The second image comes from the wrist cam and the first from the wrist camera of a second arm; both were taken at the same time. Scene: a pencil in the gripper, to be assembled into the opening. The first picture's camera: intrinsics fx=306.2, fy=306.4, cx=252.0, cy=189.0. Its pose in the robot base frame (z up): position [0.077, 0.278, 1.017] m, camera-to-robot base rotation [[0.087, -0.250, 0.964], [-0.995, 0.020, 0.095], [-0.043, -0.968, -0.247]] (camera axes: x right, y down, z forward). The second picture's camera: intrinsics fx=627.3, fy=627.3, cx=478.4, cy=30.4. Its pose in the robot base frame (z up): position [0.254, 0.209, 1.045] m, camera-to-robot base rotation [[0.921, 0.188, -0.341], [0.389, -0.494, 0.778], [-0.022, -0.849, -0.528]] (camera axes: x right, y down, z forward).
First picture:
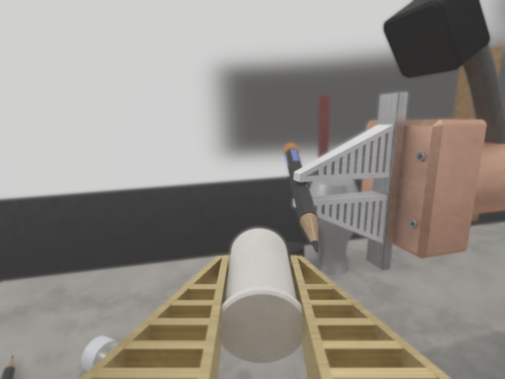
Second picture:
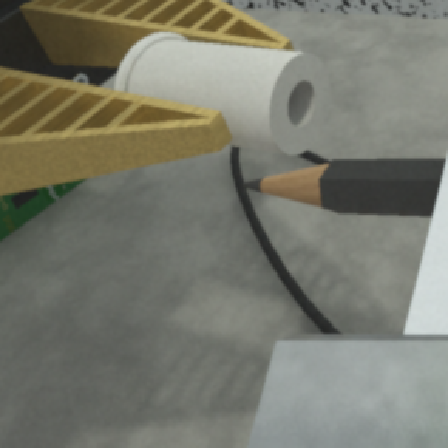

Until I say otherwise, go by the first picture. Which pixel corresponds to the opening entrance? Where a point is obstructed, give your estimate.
(258, 253)
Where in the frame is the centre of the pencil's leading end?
(316, 251)
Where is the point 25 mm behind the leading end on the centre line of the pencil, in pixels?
(307, 213)
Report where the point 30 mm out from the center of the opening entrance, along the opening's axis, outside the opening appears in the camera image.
(257, 219)
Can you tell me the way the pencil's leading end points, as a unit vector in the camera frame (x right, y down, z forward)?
[0.00, 0.51, -0.86]
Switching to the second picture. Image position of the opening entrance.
(302, 103)
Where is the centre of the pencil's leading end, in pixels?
(244, 185)
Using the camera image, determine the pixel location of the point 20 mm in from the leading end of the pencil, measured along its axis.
(336, 186)
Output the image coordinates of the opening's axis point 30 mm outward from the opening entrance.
(439, 121)
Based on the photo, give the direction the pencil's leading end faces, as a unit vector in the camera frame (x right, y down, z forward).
[-0.90, 0.09, 0.42]
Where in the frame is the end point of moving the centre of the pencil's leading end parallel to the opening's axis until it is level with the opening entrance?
(236, 183)
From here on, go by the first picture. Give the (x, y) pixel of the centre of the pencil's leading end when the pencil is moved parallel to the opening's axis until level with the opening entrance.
(317, 253)
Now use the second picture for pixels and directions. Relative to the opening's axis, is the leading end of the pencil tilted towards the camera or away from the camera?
Away
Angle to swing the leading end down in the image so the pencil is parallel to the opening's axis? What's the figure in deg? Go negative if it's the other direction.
-7
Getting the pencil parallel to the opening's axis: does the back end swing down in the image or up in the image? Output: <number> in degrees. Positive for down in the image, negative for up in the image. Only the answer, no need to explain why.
+7
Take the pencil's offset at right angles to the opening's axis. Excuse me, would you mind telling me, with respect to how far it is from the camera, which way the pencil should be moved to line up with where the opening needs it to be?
Farther from the camera
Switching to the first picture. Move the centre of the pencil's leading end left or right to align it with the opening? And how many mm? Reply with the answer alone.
21 mm left
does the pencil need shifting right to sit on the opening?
no
